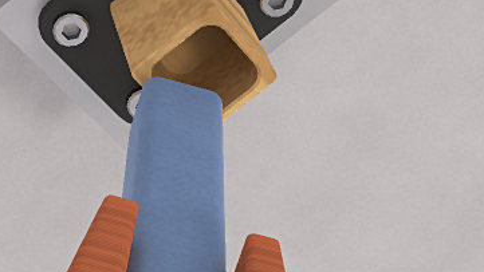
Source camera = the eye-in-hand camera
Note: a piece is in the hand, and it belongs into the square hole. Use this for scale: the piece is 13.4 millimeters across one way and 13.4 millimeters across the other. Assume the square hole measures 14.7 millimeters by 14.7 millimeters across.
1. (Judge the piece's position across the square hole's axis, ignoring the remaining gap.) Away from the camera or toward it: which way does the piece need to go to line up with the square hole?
toward
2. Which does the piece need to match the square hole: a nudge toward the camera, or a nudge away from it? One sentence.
It needs a nudge toward the camera.
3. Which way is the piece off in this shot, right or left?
It's off to the left.
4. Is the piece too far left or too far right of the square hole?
left
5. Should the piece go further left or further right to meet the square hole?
right
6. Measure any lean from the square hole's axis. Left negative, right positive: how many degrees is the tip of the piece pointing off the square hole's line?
9°
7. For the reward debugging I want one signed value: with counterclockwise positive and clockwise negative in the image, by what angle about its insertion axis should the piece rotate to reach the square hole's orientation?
-36°
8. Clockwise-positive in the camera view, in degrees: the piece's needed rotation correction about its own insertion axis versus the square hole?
36°
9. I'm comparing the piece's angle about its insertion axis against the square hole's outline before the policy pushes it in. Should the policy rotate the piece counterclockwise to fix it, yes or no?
No.
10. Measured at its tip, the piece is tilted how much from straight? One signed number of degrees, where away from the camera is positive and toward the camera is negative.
+8°
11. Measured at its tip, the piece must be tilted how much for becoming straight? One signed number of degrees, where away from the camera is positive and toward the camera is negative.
-8°
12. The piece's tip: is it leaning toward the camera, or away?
away
